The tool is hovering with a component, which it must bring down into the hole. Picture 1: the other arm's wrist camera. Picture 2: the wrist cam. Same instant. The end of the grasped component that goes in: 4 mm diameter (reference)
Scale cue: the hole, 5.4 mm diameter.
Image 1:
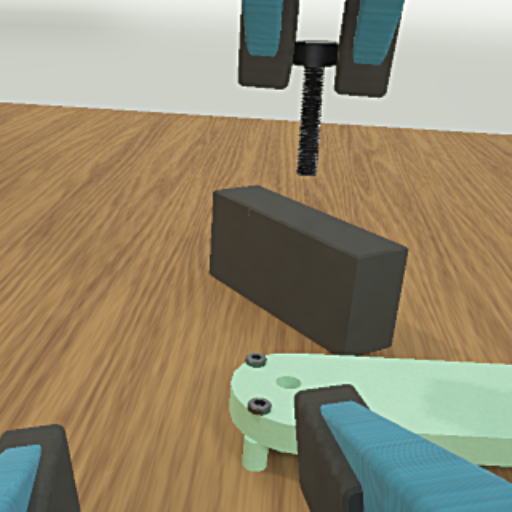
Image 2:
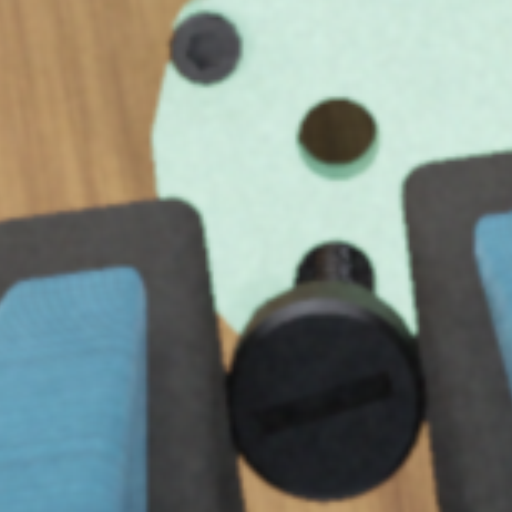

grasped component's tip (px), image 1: [306, 174]
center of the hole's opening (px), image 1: [288, 382]
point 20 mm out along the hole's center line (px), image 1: [298, 295]
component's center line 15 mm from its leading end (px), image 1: [312, 89]
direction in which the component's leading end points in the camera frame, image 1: [-0.01, 0.91, 0.42]
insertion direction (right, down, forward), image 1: [-0.04, 0.90, 0.43]
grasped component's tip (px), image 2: [335, 280]
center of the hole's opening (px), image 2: [338, 138]
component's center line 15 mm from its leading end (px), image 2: [328, 355]
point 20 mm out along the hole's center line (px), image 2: [344, 188]
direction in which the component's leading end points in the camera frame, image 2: [0.00, -0.03, 1.00]
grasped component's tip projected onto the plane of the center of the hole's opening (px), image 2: [324, 144]
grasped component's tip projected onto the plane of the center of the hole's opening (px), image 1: [284, 382]
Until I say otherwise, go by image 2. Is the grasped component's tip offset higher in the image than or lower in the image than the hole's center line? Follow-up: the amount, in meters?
0.0003 m lower
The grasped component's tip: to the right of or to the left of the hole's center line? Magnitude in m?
0.0009 m left
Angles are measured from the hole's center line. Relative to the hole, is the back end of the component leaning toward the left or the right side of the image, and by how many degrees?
Toward the left side, 2 degrees
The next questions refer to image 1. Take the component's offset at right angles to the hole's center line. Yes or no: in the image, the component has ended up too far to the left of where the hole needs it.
Yes
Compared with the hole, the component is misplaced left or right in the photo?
Left
